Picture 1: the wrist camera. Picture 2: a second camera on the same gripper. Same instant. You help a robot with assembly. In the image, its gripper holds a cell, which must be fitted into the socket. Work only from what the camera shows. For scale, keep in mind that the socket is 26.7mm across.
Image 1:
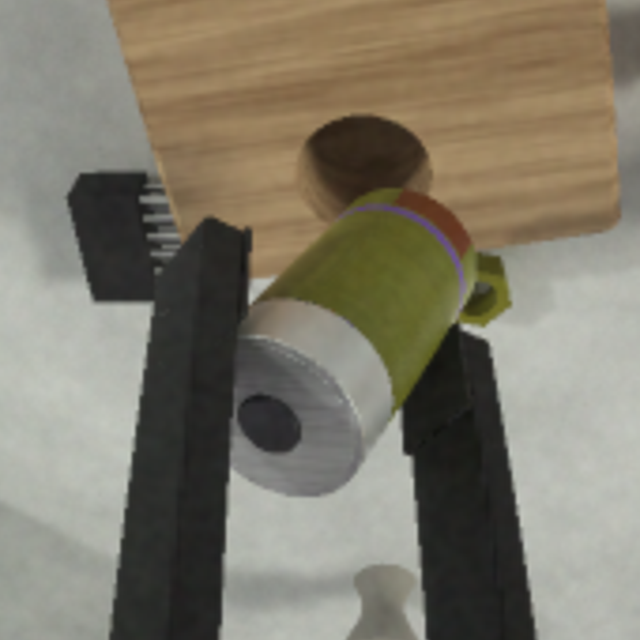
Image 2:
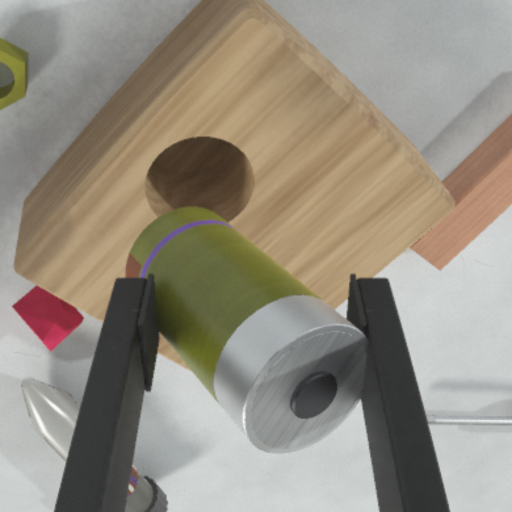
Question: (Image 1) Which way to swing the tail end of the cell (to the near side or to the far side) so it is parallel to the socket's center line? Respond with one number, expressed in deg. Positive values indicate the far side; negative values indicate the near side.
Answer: 7
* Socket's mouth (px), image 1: (363, 176)
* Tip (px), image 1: (405, 257)
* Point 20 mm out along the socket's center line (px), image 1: (360, 233)
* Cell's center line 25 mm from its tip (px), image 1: (347, 329)
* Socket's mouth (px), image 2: (200, 185)
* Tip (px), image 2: (180, 262)
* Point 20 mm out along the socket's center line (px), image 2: (210, 231)
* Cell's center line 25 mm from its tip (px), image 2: (237, 319)
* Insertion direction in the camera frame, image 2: [-0.17, -0.66, 0.73]
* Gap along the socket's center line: 25.2 mm
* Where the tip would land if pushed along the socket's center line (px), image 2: (171, 200)
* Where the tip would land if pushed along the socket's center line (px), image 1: (404, 182)
